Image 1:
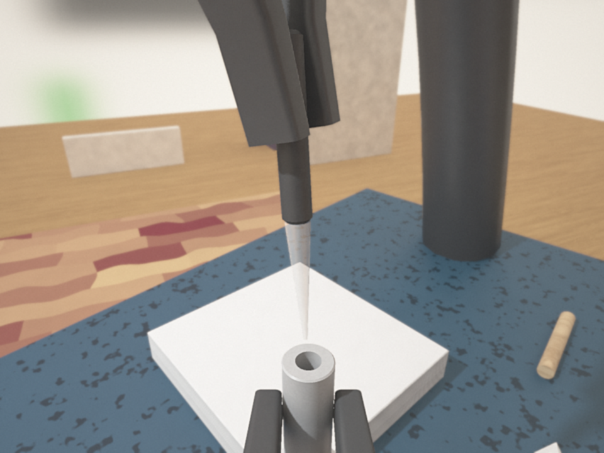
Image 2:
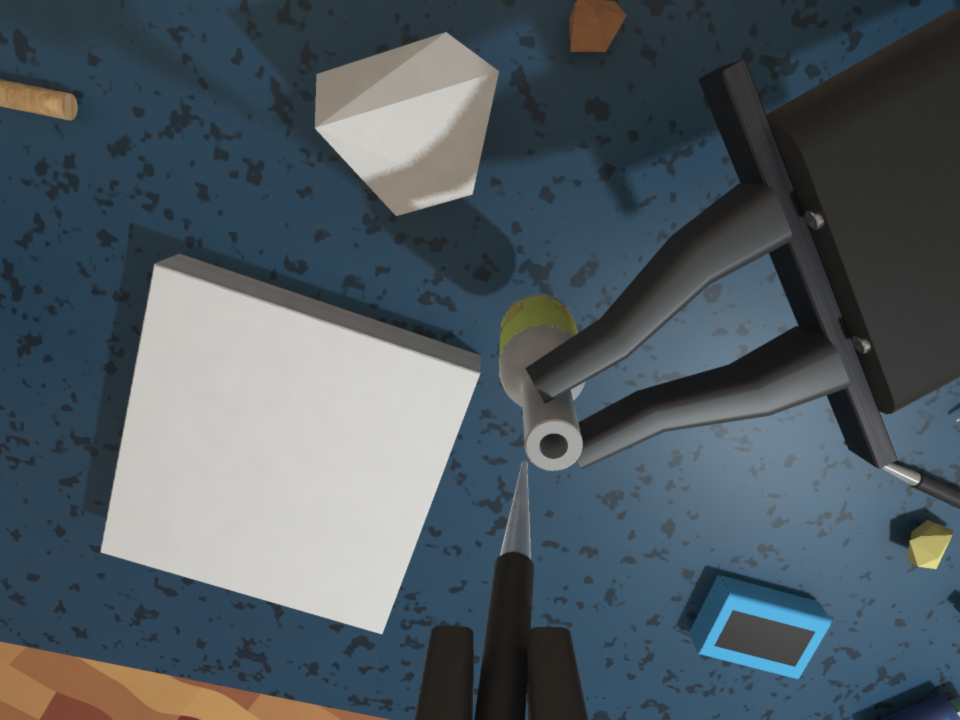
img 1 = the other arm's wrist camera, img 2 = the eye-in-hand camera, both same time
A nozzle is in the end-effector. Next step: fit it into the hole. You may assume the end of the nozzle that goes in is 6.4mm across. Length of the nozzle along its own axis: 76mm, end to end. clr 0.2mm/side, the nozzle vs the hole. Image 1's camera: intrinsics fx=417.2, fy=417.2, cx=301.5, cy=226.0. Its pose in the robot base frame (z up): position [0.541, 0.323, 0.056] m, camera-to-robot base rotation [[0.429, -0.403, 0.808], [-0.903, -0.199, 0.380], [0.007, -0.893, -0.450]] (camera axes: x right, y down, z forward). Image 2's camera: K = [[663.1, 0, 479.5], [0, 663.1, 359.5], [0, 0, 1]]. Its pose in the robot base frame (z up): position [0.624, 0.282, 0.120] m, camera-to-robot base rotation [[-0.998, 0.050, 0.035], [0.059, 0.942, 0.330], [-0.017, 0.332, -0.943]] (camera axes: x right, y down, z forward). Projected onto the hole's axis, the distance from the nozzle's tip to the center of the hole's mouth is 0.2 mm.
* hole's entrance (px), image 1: (308, 360)
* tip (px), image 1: (305, 338)
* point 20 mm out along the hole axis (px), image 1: (308, 294)
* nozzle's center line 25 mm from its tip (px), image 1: (299, 252)
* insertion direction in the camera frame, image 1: [0.00, 0.91, 0.42]
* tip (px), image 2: (524, 462)
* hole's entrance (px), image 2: (553, 446)
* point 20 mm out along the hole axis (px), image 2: (559, 491)
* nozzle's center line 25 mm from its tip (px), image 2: (517, 534)
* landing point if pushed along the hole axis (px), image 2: (524, 462)
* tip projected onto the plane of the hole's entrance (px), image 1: (305, 339)
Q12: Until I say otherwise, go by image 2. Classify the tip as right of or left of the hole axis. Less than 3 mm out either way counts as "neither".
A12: left
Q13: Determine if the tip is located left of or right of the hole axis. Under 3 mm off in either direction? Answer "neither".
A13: left
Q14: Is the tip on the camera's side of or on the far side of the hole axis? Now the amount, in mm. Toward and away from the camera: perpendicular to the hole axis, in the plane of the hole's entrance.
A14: 3.7 mm to the far side
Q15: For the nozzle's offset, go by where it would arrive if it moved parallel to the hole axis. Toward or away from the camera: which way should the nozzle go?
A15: Toward the camera
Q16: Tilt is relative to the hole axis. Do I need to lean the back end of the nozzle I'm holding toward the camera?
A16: Yes.
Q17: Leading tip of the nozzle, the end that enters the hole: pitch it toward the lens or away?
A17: Away
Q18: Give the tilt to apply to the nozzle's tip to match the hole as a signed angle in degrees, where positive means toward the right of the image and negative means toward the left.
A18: -5.2°
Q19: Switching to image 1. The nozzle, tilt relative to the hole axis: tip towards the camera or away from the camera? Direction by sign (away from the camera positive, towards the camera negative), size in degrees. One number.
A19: -7.0
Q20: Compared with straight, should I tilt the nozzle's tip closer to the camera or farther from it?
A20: Farther from the camera.
